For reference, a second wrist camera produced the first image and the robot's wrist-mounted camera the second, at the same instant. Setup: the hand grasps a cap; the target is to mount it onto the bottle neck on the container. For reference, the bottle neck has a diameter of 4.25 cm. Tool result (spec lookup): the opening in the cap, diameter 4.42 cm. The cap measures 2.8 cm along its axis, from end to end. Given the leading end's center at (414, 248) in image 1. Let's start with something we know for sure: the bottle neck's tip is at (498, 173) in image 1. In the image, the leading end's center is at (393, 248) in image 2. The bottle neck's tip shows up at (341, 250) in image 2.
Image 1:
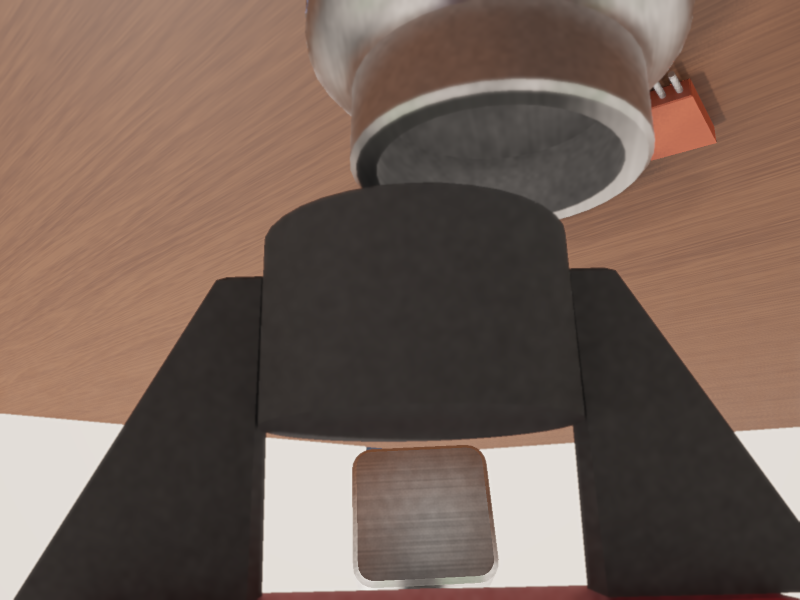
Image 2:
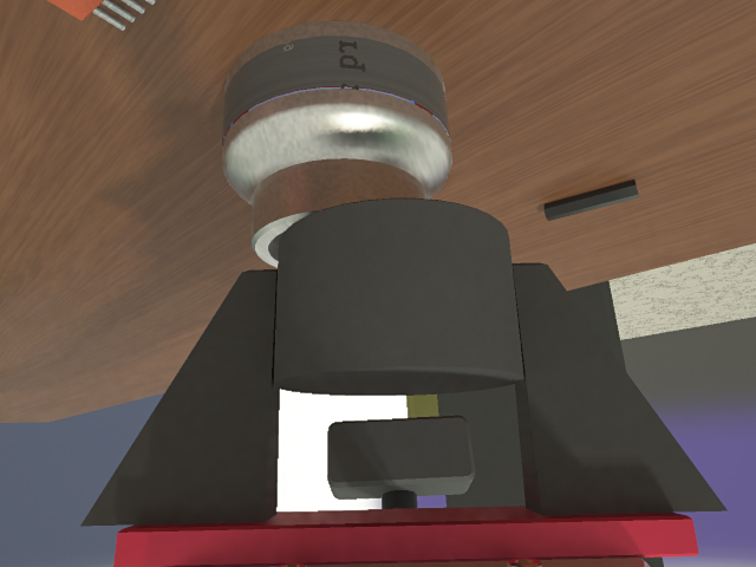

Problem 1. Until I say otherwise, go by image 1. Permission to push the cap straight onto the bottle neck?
Not yet. Move the cap 13 mm right and 14 mm closer to the camera. Then guide it straight on.

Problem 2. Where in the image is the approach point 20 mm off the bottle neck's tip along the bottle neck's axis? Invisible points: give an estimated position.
(503, 306)

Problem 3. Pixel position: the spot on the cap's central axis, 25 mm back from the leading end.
(419, 403)

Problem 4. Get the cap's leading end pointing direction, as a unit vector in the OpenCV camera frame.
[-0.02, -0.95, 0.30]

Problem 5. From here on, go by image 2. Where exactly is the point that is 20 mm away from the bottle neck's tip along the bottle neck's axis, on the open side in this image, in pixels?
(344, 331)

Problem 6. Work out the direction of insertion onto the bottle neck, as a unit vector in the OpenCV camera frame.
[-0.05, -0.95, 0.29]

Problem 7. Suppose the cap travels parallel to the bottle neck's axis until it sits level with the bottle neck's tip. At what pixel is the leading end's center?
(391, 222)

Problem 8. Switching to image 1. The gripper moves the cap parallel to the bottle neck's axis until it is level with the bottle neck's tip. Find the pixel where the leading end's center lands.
(414, 215)
